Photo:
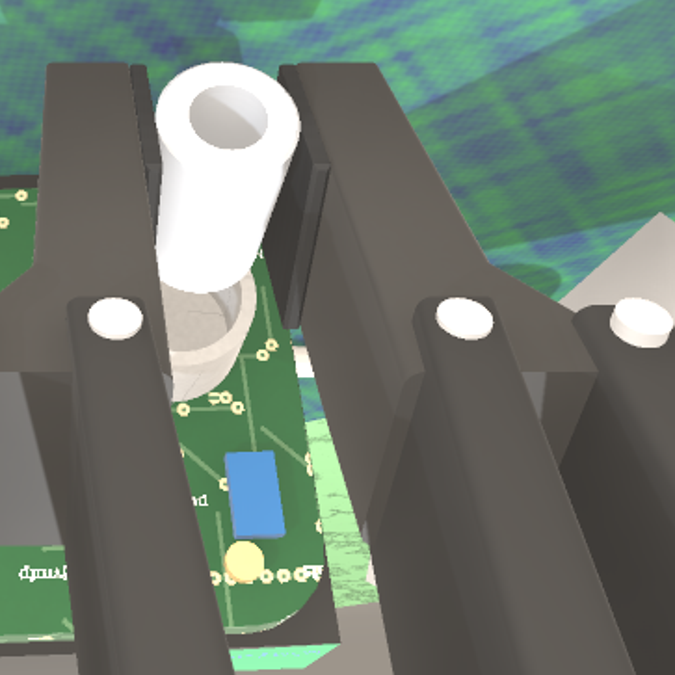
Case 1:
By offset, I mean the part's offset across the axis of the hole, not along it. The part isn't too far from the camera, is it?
Yes, it is.
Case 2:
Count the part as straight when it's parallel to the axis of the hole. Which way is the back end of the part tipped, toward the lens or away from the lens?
Away from the lens
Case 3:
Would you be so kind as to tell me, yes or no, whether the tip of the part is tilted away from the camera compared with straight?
No
